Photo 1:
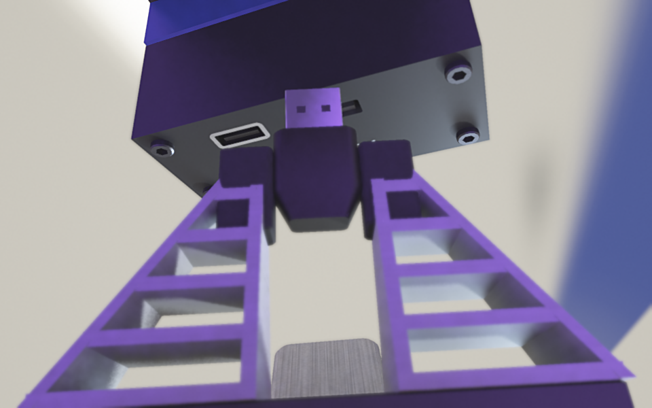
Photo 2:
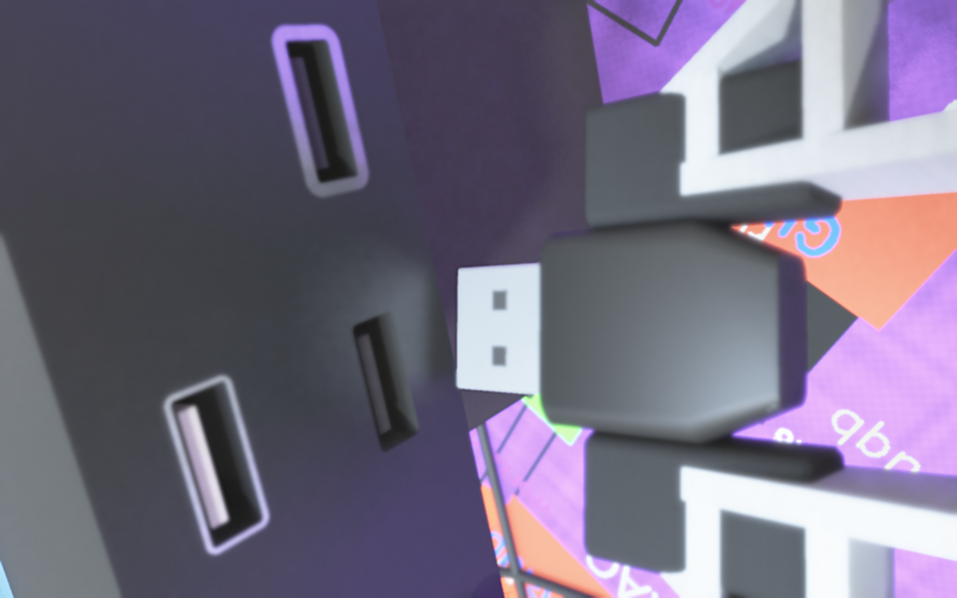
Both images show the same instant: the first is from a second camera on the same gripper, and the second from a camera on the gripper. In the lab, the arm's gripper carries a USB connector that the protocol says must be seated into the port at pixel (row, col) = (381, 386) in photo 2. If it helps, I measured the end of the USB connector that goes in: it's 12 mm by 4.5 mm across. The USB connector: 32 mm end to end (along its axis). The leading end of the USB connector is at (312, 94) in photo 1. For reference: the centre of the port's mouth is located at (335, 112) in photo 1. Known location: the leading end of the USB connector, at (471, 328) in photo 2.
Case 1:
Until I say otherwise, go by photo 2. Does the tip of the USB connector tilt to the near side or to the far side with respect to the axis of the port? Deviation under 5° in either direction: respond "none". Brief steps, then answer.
Tip at (471, 328)
30 mm back along its center line: (765, 330)
If it were straight, that would be at (765, 330)
The difference has a component of 0.0 px to the near side
At about 5.06 px/mm, that's 0.0 / 5.06 = 0.0 mm
Its tail end leans asin(0.0 / 30) = 0° that way
Answer: none
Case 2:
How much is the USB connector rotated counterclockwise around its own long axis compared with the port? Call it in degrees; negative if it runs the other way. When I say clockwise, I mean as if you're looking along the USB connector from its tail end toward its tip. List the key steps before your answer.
Across its tip, its midline runs from (470, 386) to (471, 269)
Matched to the port, that would run from (482, 383) to (459, 271)
So it's rolled about 18° clockwise
Answer: -18
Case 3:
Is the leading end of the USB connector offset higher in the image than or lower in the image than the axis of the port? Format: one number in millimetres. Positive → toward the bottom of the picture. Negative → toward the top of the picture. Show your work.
Tip at (471, 328), port at (386, 381)
Gap along the axis ≈ 2.3 mm
Pushed straight in, it lands at (455, 327)
Its miss has a component of 56.5 px toward the top of the picture
Scale that way ≈ 10.07 px/mm
Offset = 56.5 / 10.07 = 5.6 mm
Answer: -5.6
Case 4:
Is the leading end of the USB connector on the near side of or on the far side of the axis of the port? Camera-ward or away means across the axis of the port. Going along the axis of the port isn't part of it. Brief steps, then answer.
Photo 2: tip at (471, 328), port at (386, 381)
Photo 1: tip at (312, 94), port at (335, 112)
Let g be the gap along the axis, d the offset away from photo 2's camera, and s the offset downward in photo 2
s ≈ -5.6 mm
In photo 2 it looks 8.0 mm out along the axis: 0.66 g + 0.75 d + 0.04 s = 8.0
In photo 1 it looks -4.1 mm out along the axis: 0.79 g - 0.61 d + 0.06 s = -4.1
Solving: g = 2.2 mm, d = 9.0 mm
Answer: Far side
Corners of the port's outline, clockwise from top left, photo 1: (306, 112), (357, 99), (363, 111), (314, 124)
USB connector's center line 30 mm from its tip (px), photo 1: (318, 215)
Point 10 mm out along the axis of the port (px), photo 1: (337, 146)
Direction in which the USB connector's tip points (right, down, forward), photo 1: [-0.05, -0.88, 0.47]
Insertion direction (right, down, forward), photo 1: [-0.05, -0.88, 0.47]
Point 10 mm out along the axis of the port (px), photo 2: (464, 388)
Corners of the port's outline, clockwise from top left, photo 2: (350, 326), (391, 309), (420, 432), (382, 454)
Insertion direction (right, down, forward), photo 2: [-0.75, 0.02, 0.67]
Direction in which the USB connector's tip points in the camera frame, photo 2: [-0.75, 0.02, 0.67]
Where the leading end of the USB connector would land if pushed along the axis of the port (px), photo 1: (312, 87)
